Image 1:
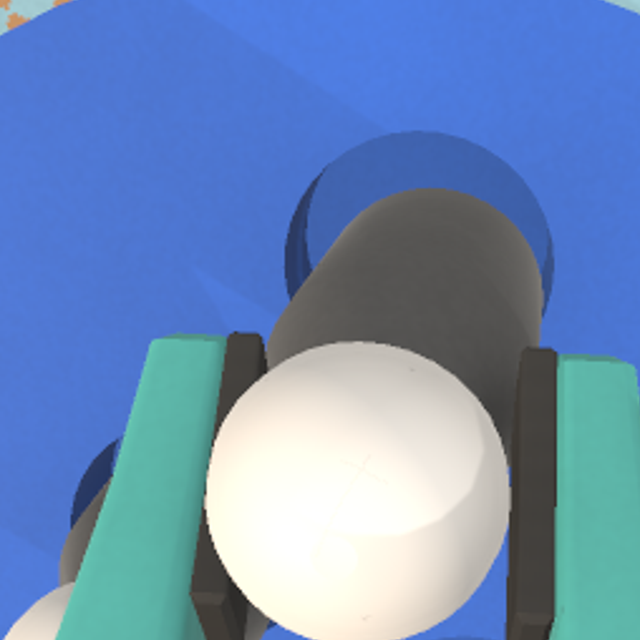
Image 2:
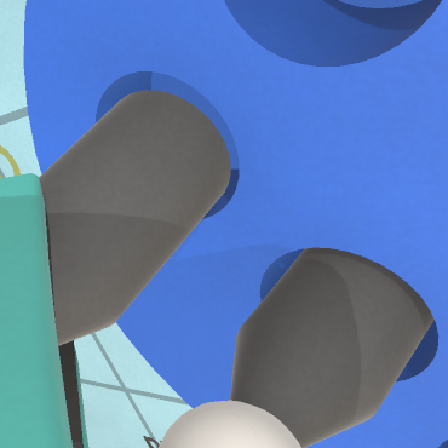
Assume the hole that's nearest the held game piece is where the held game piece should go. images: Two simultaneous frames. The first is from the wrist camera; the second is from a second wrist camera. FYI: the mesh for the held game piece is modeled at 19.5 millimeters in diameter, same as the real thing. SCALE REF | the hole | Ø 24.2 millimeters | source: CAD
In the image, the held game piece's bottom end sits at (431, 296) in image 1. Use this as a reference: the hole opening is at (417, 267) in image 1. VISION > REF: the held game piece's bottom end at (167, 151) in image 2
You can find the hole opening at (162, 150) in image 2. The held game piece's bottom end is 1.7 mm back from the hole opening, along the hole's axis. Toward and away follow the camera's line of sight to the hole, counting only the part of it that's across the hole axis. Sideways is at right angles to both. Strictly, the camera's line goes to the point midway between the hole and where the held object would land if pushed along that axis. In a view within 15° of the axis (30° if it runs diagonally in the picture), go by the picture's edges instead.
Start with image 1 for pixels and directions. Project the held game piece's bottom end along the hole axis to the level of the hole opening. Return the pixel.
(432, 291)
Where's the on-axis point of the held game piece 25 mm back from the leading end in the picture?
(399, 384)
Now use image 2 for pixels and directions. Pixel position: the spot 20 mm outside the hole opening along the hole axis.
(76, 228)
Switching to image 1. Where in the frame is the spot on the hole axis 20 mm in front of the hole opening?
(403, 321)
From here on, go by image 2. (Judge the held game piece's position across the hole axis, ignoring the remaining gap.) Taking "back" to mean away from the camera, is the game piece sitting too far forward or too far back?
too far forward
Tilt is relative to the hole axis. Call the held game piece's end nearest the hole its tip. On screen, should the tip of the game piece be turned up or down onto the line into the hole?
down
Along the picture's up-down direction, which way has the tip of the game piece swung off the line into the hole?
Upward
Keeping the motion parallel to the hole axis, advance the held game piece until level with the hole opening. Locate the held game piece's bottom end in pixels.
(174, 145)
